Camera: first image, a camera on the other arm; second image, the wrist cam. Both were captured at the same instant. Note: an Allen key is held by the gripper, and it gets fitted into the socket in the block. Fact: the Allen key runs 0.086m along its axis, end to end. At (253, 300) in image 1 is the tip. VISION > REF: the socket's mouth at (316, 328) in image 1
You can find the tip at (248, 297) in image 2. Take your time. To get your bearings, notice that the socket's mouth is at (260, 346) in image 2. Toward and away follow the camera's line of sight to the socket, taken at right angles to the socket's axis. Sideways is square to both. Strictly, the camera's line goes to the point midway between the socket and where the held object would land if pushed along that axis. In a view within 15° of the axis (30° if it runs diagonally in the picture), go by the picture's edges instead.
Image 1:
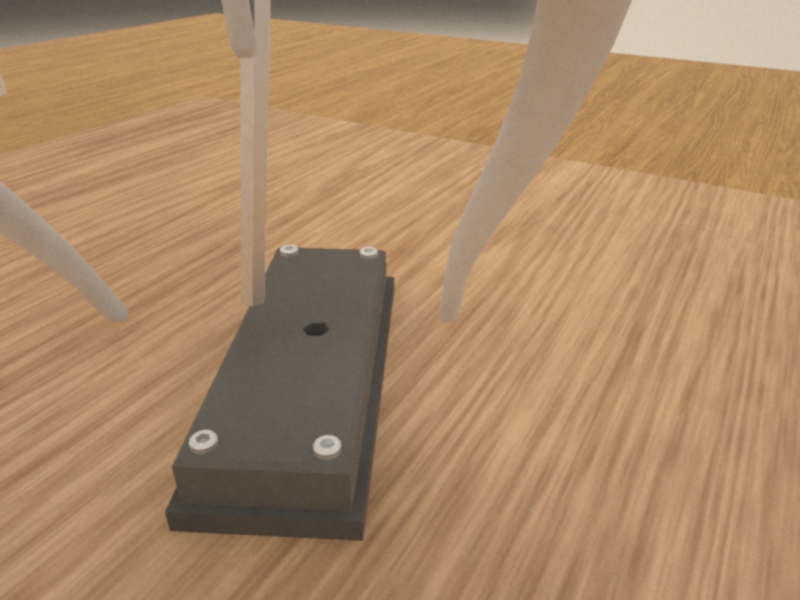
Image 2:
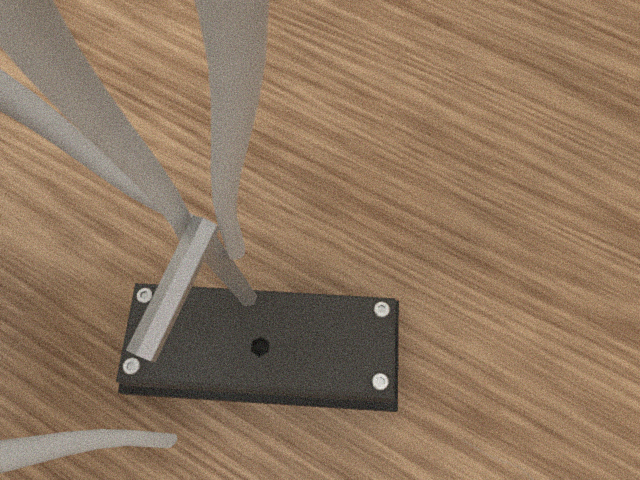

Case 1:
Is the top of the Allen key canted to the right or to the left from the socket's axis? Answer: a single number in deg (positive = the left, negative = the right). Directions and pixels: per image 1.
-7
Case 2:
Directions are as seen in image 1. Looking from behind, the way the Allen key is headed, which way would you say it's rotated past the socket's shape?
Clockwise.
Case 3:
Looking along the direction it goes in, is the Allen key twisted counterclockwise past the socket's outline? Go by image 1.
No.
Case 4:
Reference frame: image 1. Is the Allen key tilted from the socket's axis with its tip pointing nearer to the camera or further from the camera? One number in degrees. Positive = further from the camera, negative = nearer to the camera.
2
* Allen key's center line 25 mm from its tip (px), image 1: (253, 213)
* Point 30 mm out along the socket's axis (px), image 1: (308, 230)
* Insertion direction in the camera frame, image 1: [0.00, 0.85, 0.52]
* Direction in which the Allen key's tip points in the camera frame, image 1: [-0.13, 0.84, 0.52]
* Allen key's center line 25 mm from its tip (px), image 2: (238, 284)
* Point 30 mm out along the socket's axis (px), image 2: (250, 327)
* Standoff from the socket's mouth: 1.14 cm
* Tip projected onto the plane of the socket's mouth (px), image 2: (252, 306)
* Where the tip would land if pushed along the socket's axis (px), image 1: (257, 336)
